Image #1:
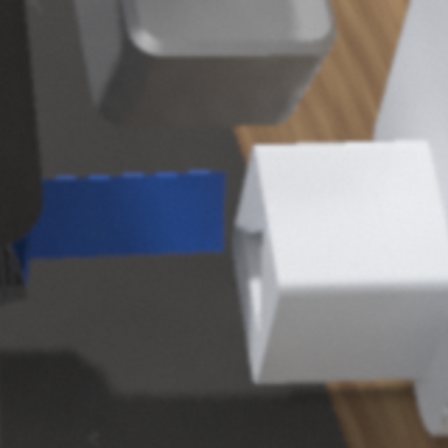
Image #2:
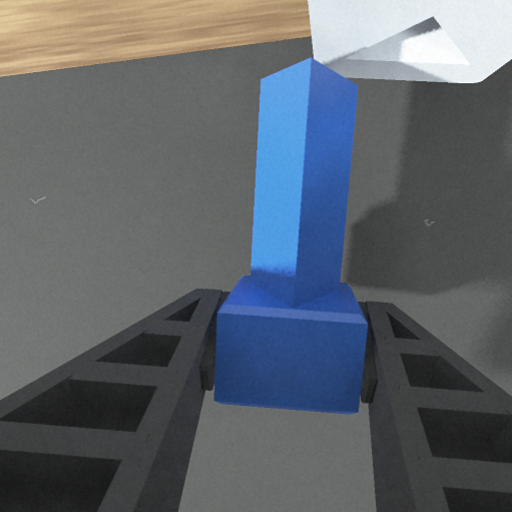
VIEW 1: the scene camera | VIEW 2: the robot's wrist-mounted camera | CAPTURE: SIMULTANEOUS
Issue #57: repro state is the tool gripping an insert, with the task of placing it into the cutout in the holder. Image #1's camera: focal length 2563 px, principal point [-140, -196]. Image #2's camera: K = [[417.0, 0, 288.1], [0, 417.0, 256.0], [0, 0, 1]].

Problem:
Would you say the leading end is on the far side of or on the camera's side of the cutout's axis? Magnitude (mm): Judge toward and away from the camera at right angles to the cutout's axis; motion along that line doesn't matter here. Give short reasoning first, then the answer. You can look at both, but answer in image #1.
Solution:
Image #1: leading end at [220, 198], cutout at [254, 265]
Image #2: leading end at [310, 75], cutout at [413, 49]
Let g be the gap along the axis, d the offset away from image #1's camera, and s the offset downward in image #1
s ≈ -11.5 mm
In image #1 it looks 5.3 mm out along the axis: 0.98 g + 0.18 d = 5.3
In image #2 it looks -14.6 mm across the axis (right is positive): -0.66 d + 0.75 s = -14.6
Solving: g = 3.7 mm, d = 9.1 mm
=> far side, 9.1 mm
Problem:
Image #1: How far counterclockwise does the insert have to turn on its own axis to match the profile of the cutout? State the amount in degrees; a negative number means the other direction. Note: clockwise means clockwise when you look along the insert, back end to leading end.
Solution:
4
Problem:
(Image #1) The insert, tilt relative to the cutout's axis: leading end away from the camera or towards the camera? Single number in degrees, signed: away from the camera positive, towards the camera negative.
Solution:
-1
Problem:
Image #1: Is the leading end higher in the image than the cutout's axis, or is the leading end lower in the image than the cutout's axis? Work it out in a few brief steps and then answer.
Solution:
Leading end at [220, 198], cutout at [254, 265]
Gap along the axis ≈ 3.7 mm
Pushed straight in, it lands at [241, 197]
Its miss has a component of 68.0 px up in the image
Scale that way ≈ 5.94 px/mm
Offset = 68.0 / 5.94 = 11.4 mm
=> higher
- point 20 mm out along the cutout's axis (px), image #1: [136, 269]
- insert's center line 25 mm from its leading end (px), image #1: [75, 204]
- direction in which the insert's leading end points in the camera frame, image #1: [1.00, -0.04, 0.02]
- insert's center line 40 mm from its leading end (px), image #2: [291, 328]
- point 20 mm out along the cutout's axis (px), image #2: [398, 191]
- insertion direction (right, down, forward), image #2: [0.07, -0.99, -0.15]
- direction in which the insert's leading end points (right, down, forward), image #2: [0.07, -0.98, -0.17]
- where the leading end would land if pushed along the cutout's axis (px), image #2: [311, 49]
